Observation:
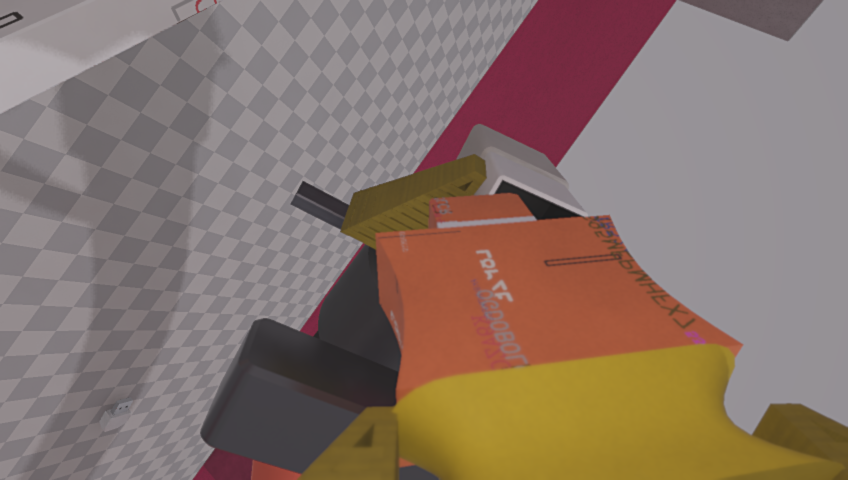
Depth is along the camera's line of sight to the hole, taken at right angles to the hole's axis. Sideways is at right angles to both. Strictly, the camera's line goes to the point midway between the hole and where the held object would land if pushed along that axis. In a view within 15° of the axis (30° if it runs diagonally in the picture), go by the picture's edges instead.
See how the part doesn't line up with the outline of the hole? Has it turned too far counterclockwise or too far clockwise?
counterclockwise
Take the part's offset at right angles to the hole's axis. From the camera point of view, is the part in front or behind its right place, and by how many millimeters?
In front, 16 mm
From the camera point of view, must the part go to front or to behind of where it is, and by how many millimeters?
To behind, 16 mm
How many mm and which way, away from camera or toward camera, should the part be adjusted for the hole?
16 mm away from the camera.
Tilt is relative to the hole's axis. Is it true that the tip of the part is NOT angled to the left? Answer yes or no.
no
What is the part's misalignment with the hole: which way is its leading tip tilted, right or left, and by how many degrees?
Left, 5.9 degrees
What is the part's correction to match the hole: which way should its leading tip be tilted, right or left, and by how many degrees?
Right, 5.9 degrees
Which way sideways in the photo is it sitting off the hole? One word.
left
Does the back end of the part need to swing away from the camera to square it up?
No
